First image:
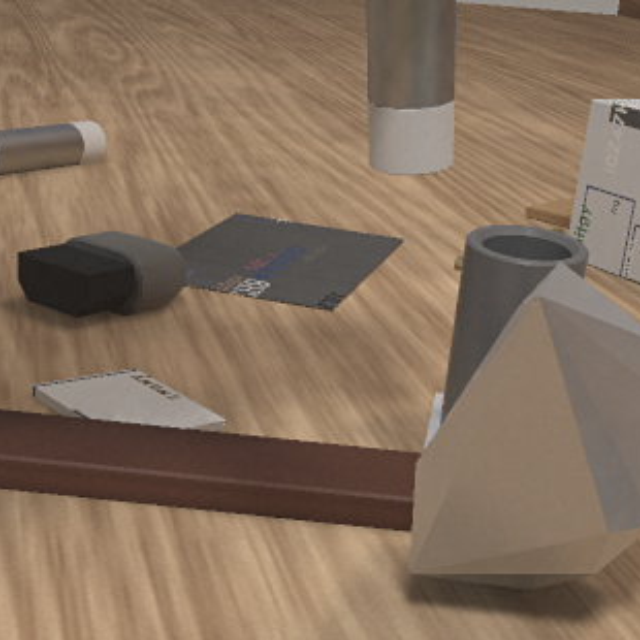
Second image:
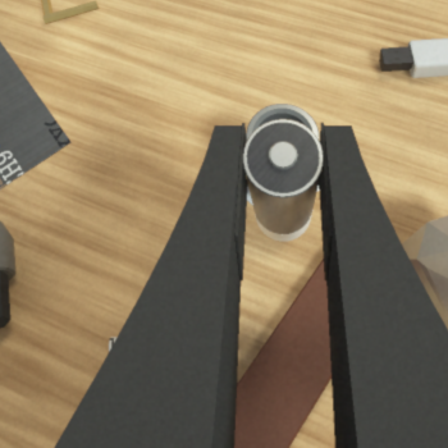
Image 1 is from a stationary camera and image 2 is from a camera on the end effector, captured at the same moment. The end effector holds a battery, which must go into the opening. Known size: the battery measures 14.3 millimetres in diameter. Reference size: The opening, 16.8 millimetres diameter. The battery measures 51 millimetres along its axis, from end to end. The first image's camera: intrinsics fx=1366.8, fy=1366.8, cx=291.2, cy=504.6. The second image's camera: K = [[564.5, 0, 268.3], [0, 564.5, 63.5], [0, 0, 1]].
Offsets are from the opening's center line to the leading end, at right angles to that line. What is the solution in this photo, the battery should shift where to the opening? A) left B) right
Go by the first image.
B

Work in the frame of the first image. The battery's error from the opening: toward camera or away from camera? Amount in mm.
Toward camera, 19 mm.

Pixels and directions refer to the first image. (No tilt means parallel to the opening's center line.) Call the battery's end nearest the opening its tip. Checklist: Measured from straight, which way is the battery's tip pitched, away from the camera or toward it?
The tip is pitched 2.0° away from the camera.

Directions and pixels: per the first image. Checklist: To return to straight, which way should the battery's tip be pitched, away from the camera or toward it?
The tip should be pitched 2.0° toward the camera.

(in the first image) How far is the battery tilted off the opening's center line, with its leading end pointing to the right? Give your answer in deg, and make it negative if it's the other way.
6.3

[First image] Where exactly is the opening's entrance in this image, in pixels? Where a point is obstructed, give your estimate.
(527, 243)

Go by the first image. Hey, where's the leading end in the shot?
(410, 164)

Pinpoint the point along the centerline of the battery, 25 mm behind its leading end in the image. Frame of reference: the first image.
(411, 9)

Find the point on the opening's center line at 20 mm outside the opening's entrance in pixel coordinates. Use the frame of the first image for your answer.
(545, 135)

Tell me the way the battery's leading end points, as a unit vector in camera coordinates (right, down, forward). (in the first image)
[0.04, 0.86, 0.50]

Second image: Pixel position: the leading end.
(283, 212)

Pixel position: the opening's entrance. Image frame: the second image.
(282, 135)

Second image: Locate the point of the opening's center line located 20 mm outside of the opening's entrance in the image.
(286, 105)

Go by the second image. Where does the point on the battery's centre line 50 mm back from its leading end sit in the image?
(283, 156)

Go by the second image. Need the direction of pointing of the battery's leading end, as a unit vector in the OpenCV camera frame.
[0.02, 0.43, 0.90]

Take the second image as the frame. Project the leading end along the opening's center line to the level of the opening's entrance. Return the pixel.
(280, 231)

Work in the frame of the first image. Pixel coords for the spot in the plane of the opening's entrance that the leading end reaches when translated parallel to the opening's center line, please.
(399, 261)
